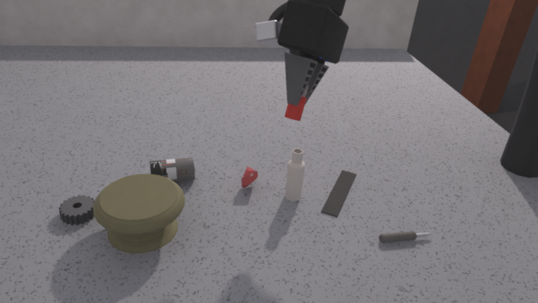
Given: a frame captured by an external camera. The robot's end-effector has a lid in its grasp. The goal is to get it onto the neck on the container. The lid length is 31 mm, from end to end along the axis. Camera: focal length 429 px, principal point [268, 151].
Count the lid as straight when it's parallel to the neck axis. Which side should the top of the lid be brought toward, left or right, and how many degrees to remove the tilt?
Left, 9.5°

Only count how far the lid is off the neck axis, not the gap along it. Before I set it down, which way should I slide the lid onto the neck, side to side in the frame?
Right

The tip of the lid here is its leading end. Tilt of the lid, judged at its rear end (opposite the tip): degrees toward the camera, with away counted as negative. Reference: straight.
-21.6°
